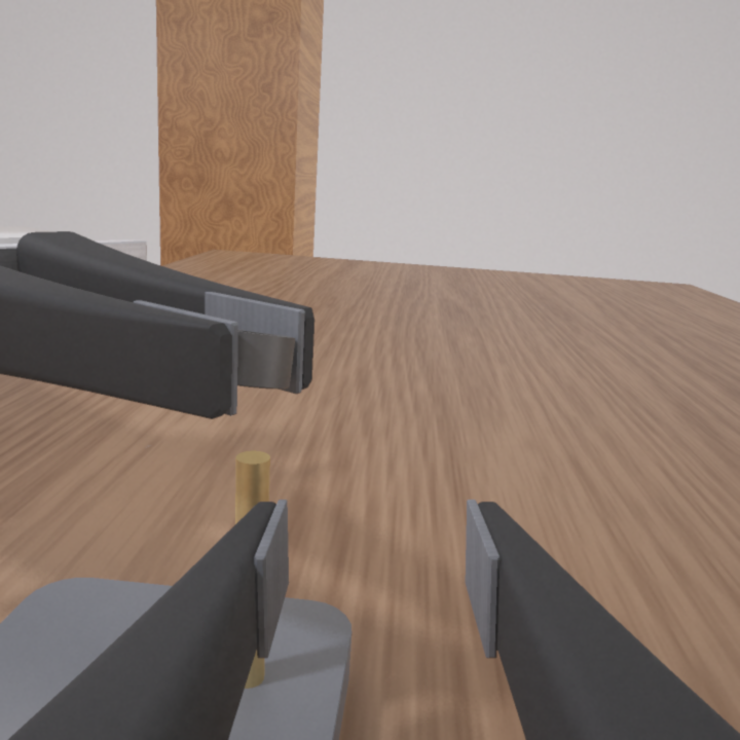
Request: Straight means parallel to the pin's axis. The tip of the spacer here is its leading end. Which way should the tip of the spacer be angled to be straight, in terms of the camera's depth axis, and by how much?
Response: Away from the camera, 11°
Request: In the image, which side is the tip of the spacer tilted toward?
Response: Left
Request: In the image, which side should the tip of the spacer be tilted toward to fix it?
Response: Right
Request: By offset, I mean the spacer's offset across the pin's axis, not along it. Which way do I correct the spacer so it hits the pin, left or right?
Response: right
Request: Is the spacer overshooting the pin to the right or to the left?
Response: left
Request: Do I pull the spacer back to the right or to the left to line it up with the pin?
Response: right
